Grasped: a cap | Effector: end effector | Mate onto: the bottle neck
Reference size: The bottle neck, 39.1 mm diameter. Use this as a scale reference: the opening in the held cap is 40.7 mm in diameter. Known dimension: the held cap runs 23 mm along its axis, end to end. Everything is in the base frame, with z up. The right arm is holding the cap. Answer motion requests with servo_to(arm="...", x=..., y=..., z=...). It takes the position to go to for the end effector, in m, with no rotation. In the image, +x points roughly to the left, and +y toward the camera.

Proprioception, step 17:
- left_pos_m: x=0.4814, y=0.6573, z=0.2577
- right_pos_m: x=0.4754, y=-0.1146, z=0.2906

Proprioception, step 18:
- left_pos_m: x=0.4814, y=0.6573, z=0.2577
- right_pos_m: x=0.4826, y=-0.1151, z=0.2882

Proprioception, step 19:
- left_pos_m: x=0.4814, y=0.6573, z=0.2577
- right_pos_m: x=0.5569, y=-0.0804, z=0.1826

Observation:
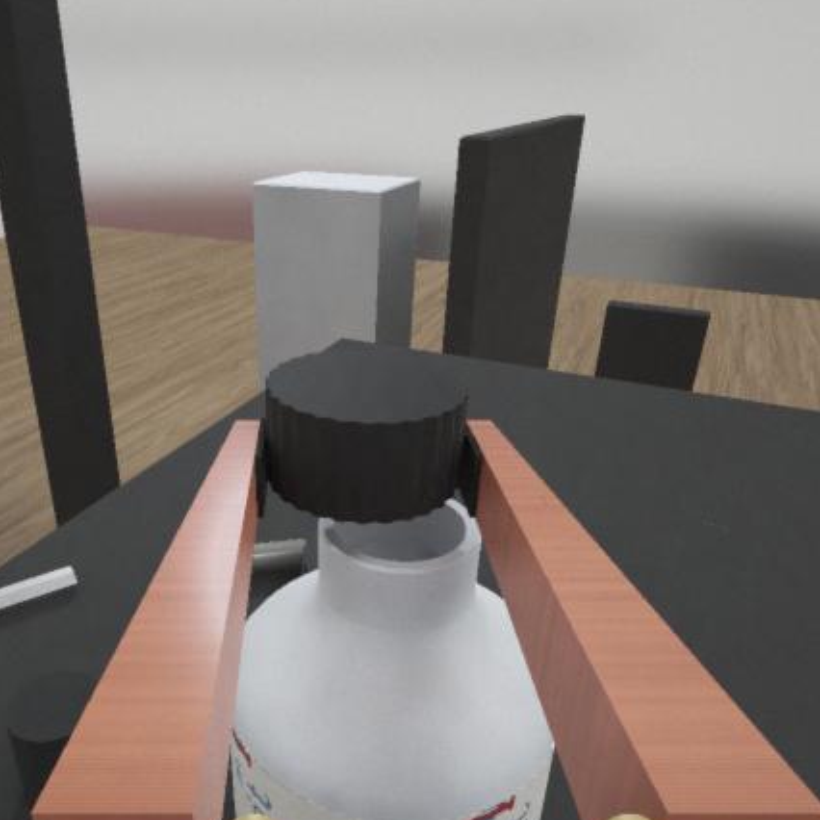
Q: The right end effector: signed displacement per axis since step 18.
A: x=0.0743, y=0.0347, z=-0.1056
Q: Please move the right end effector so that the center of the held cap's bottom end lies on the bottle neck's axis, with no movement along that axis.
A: servo_to(arm="right", x=0.5474, y=-0.0799, z=0.1826)
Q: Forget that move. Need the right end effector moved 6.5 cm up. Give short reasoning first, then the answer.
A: Now at x=0.5569, y=-0.0804, z=0.1826
Move by x=0.0000, y=0.0000, z=0.0650
x: 0.5569 + 0.0000 = 0.5569
y: -0.0804 + 0.0000 = -0.0804
z: 0.1826 + 0.0650 = 0.2476
Answer: servo_to(arm="right", x=0.5569, y=-0.0804, z=0.2476)
